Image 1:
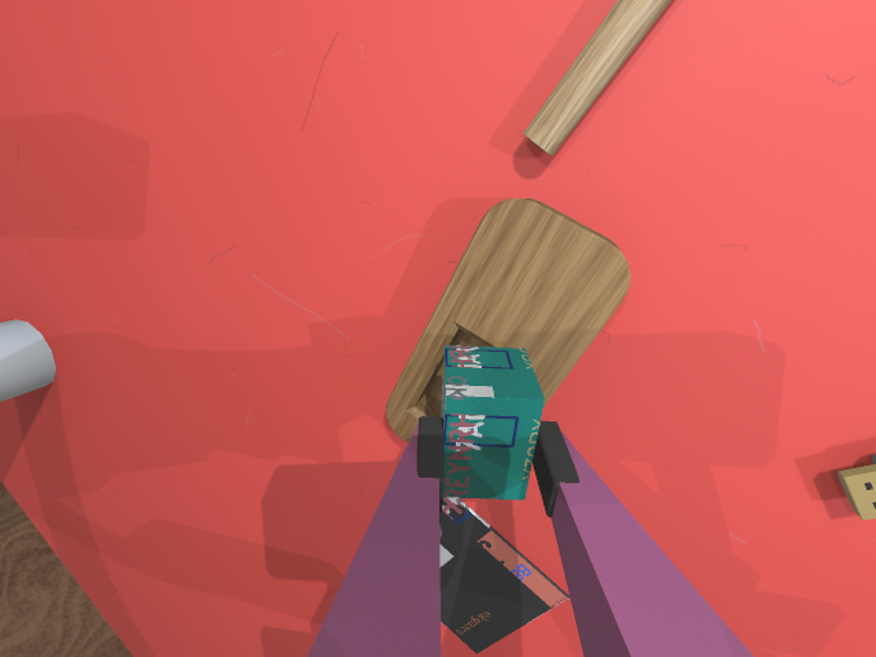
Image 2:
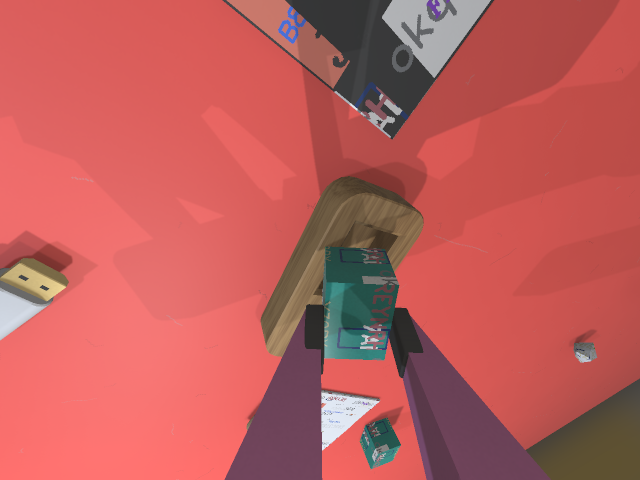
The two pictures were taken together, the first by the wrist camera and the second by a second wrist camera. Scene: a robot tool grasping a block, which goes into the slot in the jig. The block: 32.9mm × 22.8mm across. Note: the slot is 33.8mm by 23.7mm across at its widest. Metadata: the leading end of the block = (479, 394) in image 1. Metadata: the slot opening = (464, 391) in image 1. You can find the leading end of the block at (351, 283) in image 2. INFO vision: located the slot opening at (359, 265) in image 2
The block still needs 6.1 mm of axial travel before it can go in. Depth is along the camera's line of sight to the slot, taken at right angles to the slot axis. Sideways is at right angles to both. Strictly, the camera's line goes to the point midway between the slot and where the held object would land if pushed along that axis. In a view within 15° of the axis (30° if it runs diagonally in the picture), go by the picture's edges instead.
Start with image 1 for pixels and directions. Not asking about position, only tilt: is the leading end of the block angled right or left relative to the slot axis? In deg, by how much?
Left, 21°
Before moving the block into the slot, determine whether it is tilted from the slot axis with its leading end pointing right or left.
Left
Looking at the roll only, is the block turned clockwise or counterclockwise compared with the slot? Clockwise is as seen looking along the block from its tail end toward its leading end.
Counterclockwise
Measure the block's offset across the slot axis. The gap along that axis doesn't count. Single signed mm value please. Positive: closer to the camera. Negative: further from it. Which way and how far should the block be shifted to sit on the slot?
-5.4
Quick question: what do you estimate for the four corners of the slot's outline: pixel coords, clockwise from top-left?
(456, 329), (523, 371), (471, 448), (412, 409)
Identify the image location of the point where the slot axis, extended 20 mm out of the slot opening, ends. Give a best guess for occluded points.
(444, 422)
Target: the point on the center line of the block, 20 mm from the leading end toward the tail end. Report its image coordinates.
(486, 441)
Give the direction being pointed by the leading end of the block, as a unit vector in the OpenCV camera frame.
[0.01, -0.45, 0.89]
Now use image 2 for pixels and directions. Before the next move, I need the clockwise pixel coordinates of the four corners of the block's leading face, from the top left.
(325, 246), (384, 248), (373, 316), (321, 314)
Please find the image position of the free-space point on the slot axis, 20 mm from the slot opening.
(382, 298)
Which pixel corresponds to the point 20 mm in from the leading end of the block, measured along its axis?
(356, 316)
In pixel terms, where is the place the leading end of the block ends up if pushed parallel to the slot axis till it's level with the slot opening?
(345, 273)
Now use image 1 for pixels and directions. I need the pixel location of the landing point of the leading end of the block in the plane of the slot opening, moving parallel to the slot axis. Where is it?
(484, 386)
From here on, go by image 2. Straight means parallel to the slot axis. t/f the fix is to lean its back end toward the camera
false
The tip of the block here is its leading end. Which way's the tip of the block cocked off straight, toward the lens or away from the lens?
Away
